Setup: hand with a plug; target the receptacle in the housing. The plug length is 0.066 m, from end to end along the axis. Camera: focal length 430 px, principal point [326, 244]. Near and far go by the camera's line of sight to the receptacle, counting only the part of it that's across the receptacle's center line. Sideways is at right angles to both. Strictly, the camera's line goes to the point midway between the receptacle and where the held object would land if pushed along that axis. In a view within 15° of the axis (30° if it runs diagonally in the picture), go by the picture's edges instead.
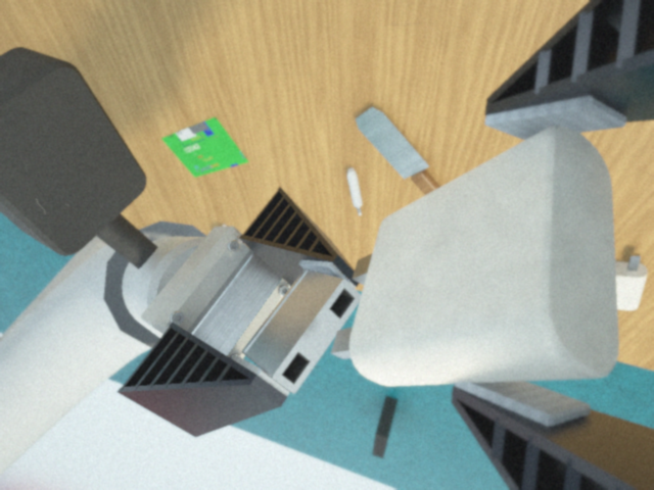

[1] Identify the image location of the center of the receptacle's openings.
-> [319, 334]
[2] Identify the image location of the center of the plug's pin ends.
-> [349, 307]
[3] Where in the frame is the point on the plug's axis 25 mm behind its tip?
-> [409, 288]
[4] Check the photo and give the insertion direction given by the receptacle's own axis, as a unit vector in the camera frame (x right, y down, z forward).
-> [-0.53, -0.09, 0.84]
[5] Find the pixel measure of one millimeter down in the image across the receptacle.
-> 3.6
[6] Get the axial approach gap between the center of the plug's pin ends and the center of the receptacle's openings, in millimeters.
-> 4.9
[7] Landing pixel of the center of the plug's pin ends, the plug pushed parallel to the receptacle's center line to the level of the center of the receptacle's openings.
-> [340, 303]
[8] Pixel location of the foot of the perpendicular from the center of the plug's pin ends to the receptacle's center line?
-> [329, 339]
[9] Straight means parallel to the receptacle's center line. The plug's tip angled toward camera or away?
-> away
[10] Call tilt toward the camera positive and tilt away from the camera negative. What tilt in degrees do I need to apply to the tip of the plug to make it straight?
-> +10°
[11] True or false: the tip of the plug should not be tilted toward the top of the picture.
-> False
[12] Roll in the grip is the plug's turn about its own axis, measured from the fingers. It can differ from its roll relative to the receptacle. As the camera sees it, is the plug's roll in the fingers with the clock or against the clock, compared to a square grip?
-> with the clock
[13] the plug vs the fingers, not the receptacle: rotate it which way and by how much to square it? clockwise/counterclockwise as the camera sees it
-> counterclockwise, 24°
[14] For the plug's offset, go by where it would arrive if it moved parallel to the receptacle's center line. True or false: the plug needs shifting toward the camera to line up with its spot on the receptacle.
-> True
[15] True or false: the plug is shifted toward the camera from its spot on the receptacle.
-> False
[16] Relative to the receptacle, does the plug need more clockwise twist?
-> Yes.
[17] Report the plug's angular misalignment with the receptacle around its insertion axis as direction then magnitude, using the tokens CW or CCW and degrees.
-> CCW 11
